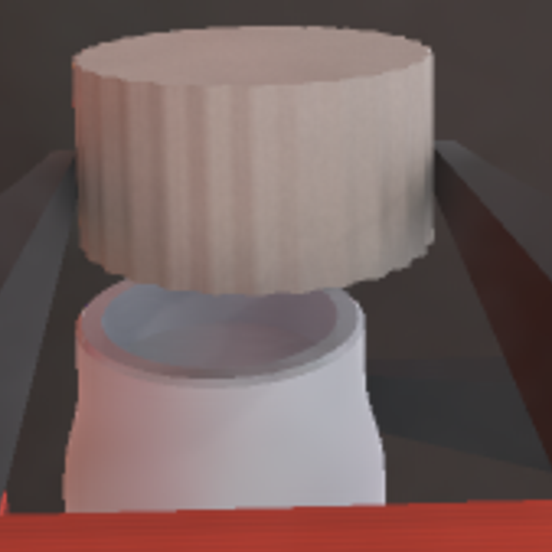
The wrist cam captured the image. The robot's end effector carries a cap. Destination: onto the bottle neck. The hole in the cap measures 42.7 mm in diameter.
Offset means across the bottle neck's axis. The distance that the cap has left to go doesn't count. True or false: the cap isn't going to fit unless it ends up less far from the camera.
False
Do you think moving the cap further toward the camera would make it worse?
Yes
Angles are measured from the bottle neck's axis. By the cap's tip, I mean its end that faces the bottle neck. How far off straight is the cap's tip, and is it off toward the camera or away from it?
2°, toward the camera
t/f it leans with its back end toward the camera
false
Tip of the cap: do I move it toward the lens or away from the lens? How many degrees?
Away from the lens, 2°
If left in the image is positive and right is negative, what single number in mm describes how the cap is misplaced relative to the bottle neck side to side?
-5.4 mm
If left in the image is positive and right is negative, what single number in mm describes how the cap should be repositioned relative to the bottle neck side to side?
+5.4 mm
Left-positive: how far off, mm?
-5.4 mm
